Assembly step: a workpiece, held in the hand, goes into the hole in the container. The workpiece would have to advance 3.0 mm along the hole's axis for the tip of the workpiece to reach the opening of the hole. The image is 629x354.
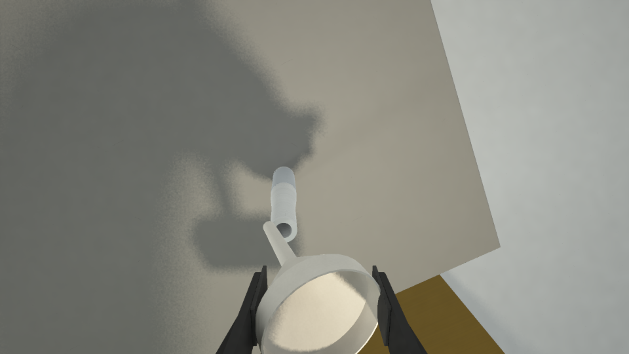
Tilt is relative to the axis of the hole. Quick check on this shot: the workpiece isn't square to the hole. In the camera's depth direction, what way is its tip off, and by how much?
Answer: Toward the camera, 2°
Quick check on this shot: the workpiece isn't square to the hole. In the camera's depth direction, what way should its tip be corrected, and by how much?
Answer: Away from the camera, 2°
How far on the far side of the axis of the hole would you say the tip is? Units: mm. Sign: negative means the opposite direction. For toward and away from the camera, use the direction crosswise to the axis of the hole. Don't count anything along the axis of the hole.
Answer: -4
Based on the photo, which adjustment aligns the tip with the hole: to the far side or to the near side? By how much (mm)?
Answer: 4 mm to the far side
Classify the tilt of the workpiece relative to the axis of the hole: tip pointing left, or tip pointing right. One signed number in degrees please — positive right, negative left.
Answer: -18
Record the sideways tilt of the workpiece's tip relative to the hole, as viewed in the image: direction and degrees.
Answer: Left, 18°
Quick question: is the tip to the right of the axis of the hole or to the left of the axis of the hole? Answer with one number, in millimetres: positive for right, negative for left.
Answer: -9
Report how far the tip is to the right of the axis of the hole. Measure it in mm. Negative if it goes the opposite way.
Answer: -9
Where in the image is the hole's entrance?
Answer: (283, 230)
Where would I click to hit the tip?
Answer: (268, 226)
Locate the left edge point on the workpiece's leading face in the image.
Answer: (263, 226)
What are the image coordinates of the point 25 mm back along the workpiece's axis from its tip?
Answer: (281, 247)
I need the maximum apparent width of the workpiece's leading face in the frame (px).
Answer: 12
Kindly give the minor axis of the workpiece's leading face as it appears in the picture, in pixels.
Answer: 10
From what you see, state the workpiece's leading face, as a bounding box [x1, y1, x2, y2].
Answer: [263, 221, 274, 231]
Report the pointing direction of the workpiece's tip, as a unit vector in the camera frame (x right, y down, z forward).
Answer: [-0.40, -0.32, 0.86]
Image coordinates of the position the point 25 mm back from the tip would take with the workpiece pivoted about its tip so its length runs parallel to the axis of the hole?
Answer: (266, 247)
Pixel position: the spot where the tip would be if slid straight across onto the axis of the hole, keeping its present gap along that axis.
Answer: (283, 232)
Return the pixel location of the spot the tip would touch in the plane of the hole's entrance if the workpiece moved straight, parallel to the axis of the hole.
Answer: (268, 224)
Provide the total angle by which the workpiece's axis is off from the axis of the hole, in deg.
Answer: 18
